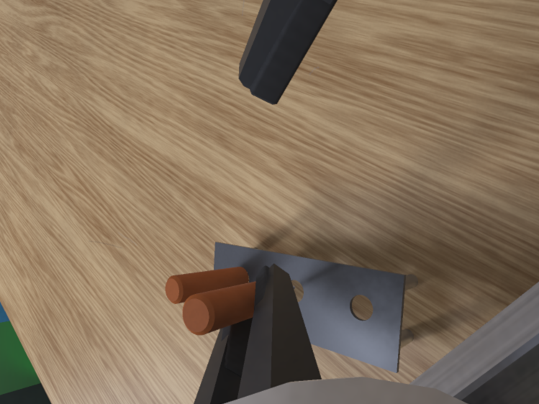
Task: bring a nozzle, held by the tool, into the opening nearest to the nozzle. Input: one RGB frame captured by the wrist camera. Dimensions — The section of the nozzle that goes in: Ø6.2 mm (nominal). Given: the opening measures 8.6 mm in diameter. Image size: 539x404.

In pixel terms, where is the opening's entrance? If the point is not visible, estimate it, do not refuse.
(294, 291)
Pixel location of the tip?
(293, 287)
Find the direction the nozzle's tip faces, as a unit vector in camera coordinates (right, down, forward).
[0.47, 0.04, 0.88]
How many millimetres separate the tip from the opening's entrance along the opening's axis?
2.4 mm
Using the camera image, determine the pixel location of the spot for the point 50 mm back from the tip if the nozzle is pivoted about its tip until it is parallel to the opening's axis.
(184, 311)
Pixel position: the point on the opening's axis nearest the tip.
(290, 292)
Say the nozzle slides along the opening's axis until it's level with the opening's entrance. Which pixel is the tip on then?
(297, 286)
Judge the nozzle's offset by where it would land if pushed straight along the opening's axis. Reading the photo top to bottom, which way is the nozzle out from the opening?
Toward the top
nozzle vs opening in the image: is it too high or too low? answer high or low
high
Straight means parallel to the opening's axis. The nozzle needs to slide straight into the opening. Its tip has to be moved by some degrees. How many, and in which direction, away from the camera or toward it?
12 degrees, toward the camera.
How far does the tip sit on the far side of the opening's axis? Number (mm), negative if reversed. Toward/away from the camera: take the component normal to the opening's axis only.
-2.0
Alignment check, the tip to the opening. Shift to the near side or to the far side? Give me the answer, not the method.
far side
